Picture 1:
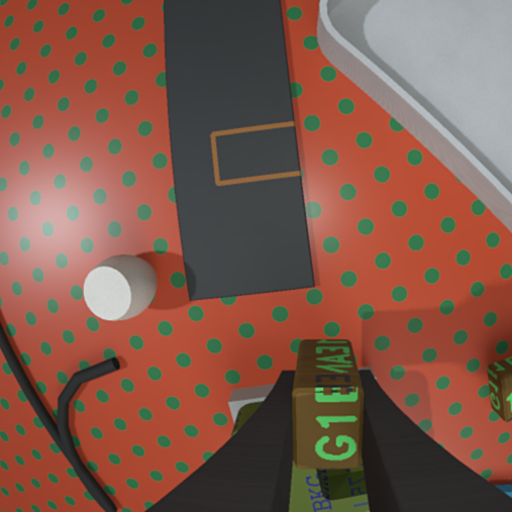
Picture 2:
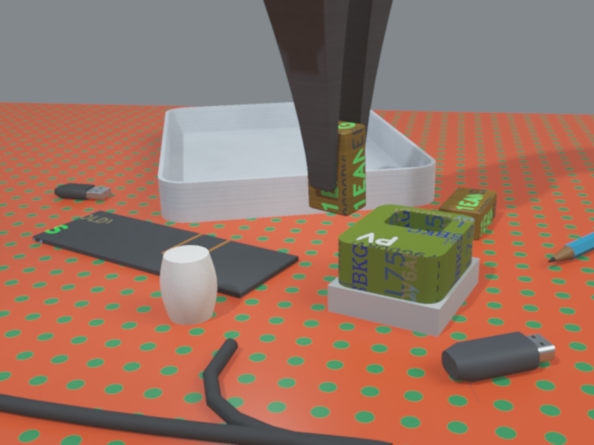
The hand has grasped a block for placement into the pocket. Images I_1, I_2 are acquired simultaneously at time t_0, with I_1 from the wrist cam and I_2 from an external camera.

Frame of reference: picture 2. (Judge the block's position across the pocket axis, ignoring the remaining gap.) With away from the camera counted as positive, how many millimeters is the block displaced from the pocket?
16 mm
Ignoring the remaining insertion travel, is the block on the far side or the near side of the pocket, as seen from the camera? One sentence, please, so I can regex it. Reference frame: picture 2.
It is on the far side.
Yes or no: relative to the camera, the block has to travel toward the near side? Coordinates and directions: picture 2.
Yes
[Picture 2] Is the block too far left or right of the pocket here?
left
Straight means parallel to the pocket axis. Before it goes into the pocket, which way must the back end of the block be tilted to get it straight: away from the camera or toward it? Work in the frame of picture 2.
The back end must be tilted 2.0° away from the camera.
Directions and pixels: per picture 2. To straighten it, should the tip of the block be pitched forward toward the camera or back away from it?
The tip should be pitched forward toward the camera.
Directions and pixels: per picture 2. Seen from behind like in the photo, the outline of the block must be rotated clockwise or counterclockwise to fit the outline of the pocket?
counterclockwise
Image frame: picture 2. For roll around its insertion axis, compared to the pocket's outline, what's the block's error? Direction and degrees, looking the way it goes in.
Clockwise 10.4°
